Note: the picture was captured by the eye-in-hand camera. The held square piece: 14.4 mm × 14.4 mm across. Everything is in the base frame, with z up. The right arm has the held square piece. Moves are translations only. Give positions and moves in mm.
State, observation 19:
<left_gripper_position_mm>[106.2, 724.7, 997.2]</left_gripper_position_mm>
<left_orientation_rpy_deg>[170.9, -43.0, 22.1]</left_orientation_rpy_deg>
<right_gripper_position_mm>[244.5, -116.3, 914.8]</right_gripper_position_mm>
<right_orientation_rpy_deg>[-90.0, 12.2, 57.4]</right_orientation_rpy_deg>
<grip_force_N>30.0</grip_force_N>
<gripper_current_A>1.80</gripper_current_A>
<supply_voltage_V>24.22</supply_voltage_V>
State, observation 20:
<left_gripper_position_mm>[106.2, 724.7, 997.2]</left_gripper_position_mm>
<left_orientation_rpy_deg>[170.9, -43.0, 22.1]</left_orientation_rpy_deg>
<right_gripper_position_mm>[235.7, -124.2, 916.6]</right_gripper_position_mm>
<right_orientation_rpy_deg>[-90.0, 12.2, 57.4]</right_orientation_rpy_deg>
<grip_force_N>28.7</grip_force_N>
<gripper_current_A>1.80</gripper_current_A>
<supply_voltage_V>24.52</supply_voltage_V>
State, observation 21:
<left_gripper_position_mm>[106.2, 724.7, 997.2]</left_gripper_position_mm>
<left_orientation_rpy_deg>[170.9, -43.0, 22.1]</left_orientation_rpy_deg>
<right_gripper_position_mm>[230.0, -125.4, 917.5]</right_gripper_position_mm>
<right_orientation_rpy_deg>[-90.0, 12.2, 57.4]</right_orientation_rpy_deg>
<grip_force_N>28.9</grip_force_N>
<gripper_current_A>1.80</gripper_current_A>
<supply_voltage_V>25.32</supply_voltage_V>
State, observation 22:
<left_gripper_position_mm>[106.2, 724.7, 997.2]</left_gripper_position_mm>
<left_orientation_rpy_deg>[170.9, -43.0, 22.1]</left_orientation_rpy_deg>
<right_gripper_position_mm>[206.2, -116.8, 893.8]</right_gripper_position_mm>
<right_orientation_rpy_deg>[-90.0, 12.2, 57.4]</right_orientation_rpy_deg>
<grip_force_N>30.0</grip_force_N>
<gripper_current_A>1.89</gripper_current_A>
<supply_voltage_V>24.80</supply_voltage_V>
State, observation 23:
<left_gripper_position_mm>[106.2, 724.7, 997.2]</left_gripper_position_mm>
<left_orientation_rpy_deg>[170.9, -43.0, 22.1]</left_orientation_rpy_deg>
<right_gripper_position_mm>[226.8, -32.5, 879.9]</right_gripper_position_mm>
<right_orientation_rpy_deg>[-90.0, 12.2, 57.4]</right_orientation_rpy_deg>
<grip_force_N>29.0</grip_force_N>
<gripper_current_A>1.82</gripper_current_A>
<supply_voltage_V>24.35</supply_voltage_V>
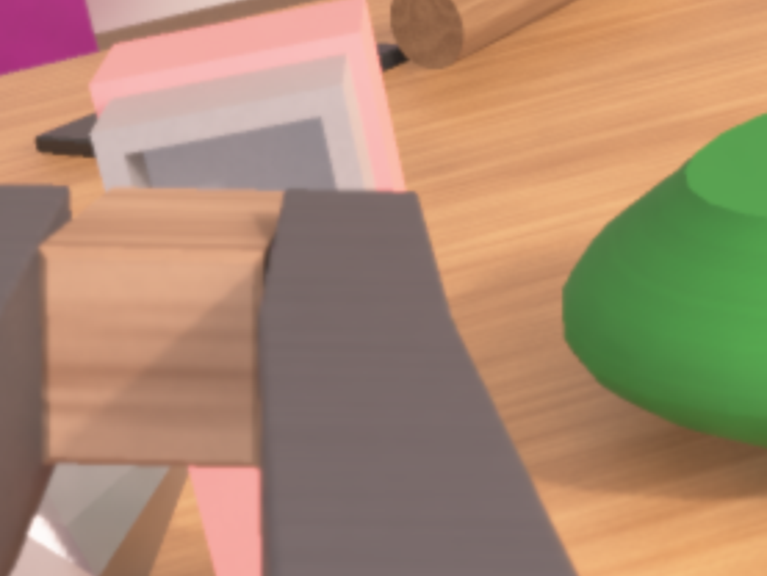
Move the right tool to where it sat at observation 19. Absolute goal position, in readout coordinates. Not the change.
[244.5, -116.3, 914.8]
